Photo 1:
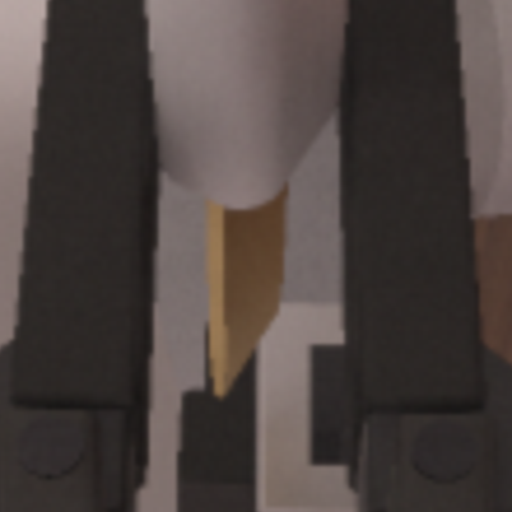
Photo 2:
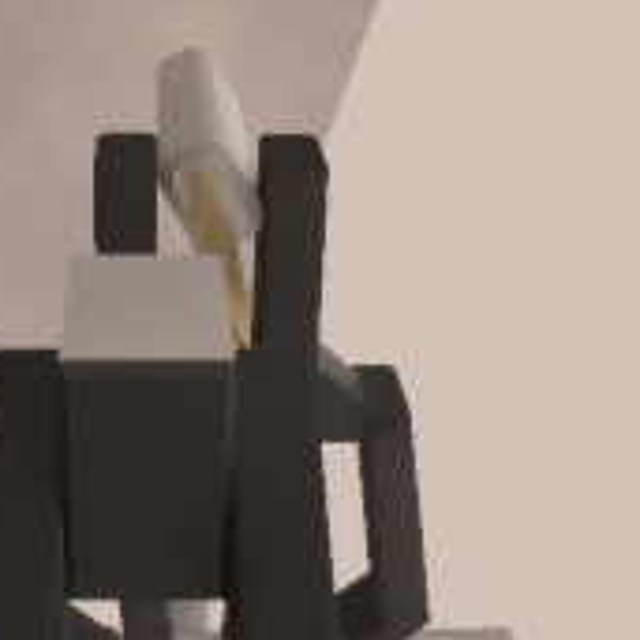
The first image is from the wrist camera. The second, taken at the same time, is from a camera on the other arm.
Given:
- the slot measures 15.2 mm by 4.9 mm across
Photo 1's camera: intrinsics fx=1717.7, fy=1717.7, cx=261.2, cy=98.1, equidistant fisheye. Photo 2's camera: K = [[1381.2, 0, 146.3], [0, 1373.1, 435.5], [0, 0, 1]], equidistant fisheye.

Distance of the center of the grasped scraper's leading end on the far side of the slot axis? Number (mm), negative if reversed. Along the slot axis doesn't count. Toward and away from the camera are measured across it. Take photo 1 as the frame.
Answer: -0.7
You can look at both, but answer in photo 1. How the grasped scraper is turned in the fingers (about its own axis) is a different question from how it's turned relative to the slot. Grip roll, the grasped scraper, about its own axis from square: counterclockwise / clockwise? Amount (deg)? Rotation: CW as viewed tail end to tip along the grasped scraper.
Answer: Clockwise, 29°
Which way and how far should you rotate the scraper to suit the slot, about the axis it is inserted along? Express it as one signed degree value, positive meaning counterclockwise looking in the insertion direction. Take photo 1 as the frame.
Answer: +29°
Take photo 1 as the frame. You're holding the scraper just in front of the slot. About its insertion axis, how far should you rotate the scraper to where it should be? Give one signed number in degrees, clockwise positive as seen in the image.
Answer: -29°
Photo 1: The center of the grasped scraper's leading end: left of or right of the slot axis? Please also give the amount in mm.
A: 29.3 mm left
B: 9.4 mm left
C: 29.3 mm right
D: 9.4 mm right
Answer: B
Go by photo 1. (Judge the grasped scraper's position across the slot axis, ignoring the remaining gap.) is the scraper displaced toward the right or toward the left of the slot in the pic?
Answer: toward the left
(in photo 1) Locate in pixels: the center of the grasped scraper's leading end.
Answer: (247, 352)
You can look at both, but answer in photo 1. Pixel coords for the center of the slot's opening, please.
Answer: (330, 403)
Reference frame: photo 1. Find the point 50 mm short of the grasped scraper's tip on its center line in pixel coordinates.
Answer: (250, 66)
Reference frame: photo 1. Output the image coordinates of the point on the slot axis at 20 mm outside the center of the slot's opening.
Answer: (339, 317)
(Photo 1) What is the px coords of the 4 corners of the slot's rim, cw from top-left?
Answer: (308, 344), (350, 344), (353, 464), (309, 464)
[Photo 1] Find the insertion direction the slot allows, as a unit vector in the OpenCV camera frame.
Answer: [-0.01, 0.59, 0.80]
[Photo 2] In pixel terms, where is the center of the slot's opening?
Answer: (146, 363)
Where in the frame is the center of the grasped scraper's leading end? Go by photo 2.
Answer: (225, 317)
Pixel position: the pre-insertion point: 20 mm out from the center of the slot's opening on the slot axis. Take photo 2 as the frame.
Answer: (146, 290)
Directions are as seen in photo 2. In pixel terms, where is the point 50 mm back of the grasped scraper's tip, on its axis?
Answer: (208, 179)
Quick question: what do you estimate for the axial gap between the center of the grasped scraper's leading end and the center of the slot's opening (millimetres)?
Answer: 12.5 mm
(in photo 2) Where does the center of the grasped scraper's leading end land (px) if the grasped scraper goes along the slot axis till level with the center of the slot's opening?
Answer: (231, 364)
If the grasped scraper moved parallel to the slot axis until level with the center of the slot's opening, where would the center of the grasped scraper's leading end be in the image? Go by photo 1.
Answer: (247, 404)
